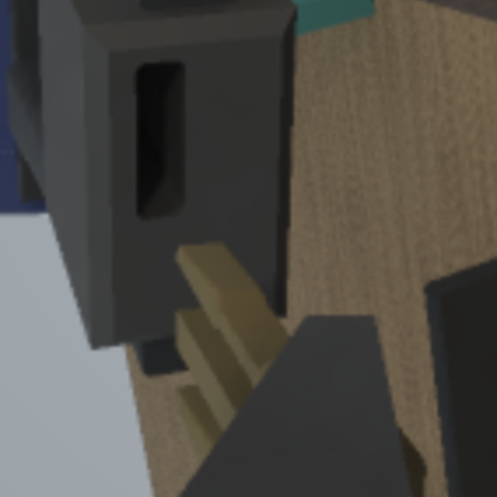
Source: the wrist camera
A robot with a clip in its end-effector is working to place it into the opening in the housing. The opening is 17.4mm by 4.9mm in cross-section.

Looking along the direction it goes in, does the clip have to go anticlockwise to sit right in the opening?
Yes
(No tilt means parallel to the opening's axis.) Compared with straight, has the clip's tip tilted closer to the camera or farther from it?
Farther from the camera.
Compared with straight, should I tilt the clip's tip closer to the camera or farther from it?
Closer to the camera.
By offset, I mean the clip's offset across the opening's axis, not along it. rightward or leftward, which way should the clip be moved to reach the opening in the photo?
rightward
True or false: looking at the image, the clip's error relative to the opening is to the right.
False
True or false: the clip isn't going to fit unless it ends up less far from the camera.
True
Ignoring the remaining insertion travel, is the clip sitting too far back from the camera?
Yes.
